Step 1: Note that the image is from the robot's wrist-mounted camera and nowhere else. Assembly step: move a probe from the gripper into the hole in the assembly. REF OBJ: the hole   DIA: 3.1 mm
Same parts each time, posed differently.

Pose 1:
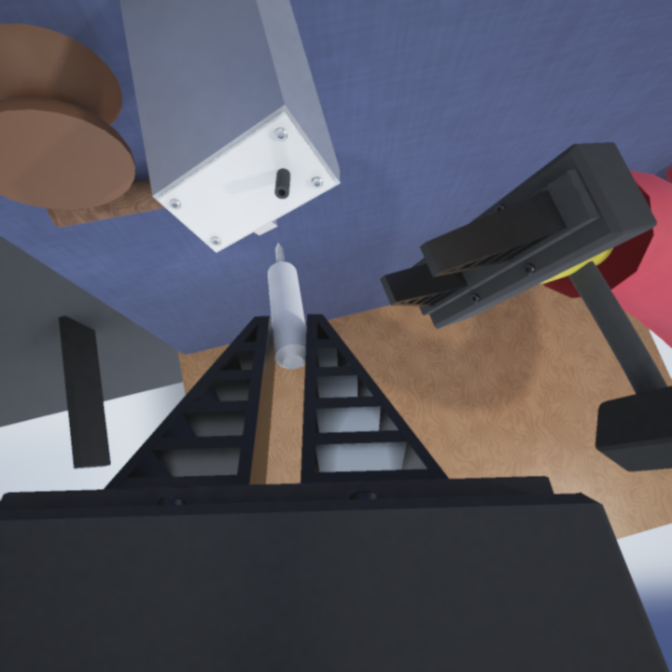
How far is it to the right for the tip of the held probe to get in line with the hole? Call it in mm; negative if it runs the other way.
-0.5
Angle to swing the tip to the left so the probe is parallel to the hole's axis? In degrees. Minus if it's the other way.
-7
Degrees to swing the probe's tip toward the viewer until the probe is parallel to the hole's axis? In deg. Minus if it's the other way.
9
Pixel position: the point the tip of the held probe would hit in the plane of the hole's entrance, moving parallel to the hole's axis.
(282,197)
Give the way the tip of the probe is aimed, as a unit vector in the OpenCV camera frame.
[-0.16, -0.69, 0.70]

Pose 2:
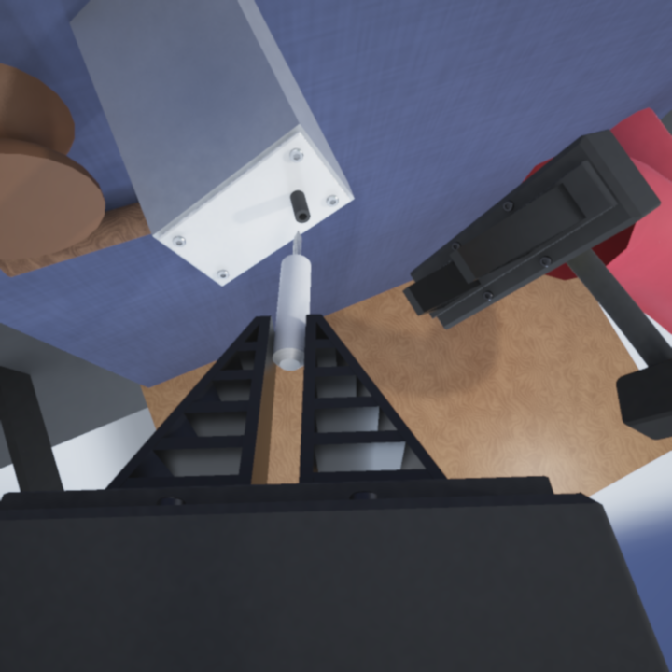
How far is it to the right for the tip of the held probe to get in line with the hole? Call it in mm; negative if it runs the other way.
2.8
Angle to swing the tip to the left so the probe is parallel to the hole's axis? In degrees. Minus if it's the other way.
11
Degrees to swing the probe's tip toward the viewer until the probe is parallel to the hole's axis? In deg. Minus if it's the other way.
4
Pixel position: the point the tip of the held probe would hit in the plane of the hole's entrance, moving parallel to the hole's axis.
(294,214)
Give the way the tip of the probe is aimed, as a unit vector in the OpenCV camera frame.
[-0.02, -0.77, 0.64]

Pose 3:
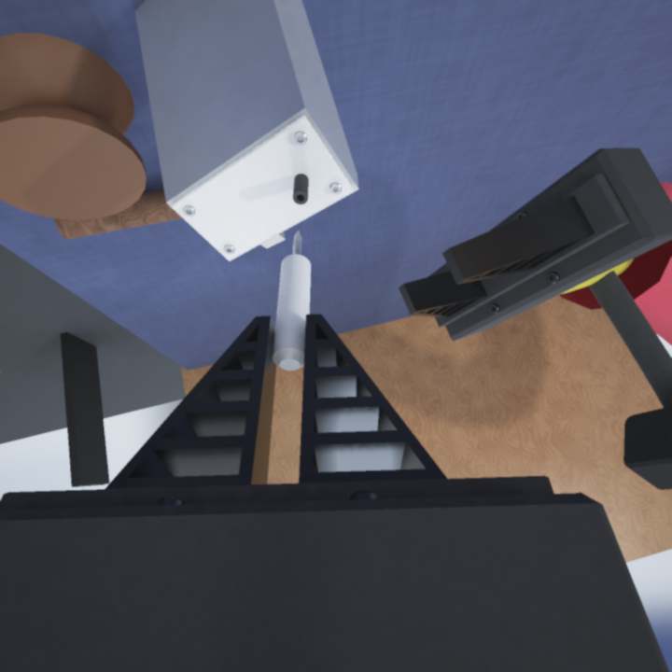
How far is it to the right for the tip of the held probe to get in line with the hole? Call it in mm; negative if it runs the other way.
0.0
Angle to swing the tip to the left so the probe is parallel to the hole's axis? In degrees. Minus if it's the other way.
0
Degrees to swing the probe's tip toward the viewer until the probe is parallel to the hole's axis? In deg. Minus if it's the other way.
0
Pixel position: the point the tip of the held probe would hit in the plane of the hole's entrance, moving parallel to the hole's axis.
(300,198)
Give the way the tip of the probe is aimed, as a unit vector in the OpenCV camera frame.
[-0.02, -0.77, 0.64]
